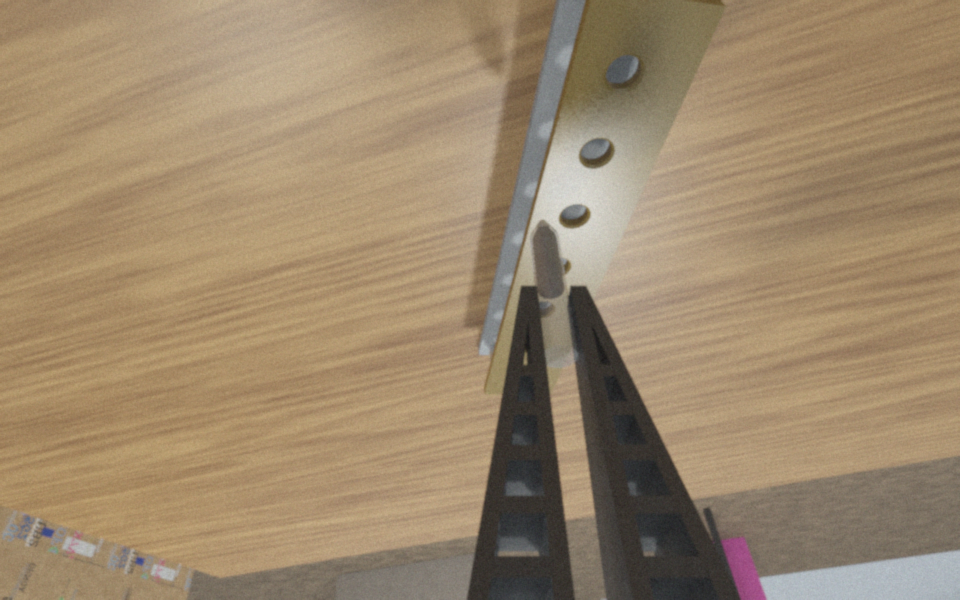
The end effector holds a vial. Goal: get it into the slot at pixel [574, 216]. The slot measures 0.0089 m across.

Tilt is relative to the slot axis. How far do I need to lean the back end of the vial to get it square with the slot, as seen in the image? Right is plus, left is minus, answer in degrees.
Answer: 2°
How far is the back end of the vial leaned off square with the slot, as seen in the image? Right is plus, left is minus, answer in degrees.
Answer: -2°
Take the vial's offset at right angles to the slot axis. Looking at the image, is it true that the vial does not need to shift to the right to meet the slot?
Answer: No
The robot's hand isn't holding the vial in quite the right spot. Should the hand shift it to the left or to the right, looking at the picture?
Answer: It should shift it to the right.
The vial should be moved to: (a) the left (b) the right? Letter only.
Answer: b
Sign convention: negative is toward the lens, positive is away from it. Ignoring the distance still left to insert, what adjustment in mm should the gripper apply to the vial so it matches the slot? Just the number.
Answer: 8.4
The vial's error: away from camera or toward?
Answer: Toward the camera.
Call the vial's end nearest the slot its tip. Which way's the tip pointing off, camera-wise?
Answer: Away from the camera.
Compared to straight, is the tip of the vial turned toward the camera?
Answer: No
